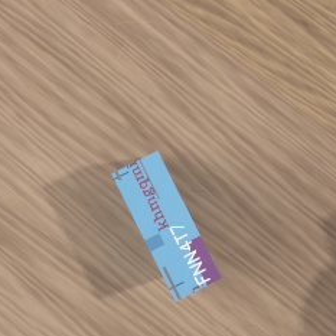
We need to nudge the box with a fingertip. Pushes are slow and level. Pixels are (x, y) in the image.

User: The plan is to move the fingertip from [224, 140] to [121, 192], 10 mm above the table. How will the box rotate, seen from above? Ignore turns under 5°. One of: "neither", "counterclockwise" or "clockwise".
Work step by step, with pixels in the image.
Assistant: In the image, it goes mostly left.
The center of mass is at [163, 219].
The push's line passes above the center of mass.
Pushing left, above the center of mass, turns it counterclockwise.
Answer: counterclockwise
